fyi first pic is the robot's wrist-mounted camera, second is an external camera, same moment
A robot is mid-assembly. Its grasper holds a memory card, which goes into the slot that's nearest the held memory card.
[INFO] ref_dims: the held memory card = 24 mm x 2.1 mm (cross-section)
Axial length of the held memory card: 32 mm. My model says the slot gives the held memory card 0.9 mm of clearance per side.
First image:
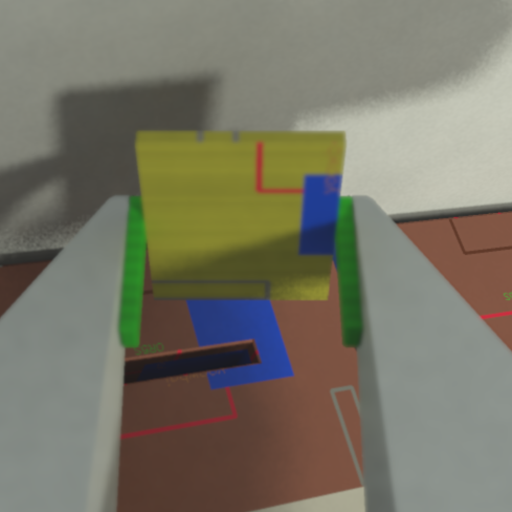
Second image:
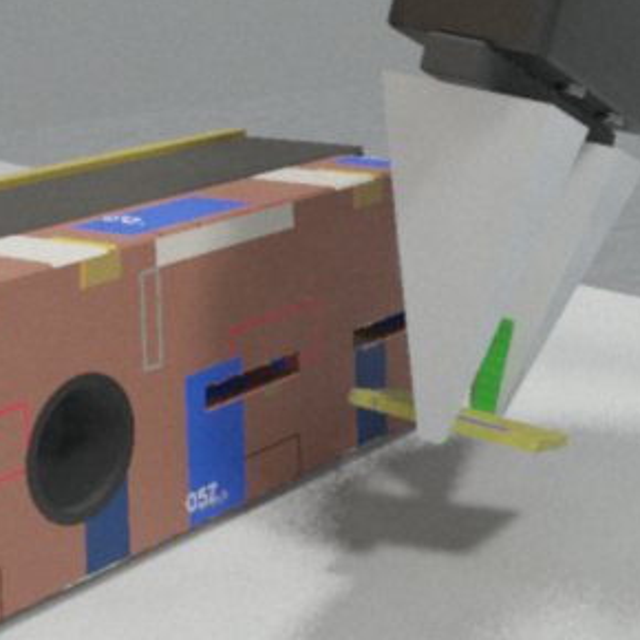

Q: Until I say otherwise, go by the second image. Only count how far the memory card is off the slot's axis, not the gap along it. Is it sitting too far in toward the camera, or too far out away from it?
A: Too far in toward the camera

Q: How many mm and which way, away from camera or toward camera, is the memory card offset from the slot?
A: 1.6 mm toward the camera.

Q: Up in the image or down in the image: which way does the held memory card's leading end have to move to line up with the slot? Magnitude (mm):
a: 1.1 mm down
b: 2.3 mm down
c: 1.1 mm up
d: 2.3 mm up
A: a

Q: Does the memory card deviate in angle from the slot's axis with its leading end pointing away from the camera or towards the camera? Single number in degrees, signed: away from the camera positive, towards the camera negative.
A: -17

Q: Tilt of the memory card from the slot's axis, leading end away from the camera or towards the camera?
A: Towards

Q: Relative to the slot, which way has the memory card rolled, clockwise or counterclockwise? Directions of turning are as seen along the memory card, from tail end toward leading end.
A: Clockwise

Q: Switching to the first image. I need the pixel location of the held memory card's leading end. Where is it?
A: [240, 294]

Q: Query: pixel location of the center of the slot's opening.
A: [183, 362]

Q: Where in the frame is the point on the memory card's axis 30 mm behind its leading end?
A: [240, 148]

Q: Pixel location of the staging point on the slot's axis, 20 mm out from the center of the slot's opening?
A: [217, 306]

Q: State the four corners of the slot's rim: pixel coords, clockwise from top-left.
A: [103, 363], [253, 340], [259, 361], [108, 385]

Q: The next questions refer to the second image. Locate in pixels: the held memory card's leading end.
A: [371, 394]

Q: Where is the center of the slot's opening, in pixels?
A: [254, 380]

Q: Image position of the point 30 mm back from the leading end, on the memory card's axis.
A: [540, 440]

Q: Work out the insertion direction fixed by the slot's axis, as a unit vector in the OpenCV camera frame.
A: [-0.83, -0.02, 0.56]

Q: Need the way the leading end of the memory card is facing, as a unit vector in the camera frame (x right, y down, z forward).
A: [-0.93, -0.18, 0.31]

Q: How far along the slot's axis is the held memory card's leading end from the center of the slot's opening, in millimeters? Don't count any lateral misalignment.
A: 26.5 mm

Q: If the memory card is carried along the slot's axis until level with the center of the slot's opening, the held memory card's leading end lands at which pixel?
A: [250, 373]

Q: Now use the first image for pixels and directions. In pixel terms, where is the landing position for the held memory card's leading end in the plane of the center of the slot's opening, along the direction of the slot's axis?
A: [192, 370]

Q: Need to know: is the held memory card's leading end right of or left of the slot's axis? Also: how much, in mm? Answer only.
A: Right, 1.5 mm

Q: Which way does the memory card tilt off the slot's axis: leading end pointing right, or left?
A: Right

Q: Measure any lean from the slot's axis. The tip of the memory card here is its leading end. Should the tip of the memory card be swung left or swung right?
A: It should be swung left.
